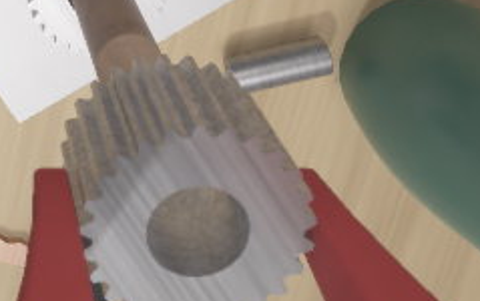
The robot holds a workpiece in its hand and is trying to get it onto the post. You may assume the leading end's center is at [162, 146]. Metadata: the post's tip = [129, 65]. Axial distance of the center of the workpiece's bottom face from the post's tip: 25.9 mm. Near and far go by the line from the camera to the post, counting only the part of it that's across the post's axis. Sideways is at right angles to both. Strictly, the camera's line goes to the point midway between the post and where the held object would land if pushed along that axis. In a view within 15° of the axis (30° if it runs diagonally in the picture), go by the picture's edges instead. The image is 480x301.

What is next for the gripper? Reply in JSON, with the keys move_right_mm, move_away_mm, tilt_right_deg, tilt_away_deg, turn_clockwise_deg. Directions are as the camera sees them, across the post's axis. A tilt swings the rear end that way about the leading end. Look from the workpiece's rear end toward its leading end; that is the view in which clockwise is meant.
{"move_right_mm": 0.2, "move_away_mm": -0.4, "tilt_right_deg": 0, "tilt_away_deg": 0, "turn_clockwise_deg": 0}
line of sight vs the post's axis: 31.1°
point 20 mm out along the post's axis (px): [154, 124]
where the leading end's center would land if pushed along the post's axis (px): [129, 68]
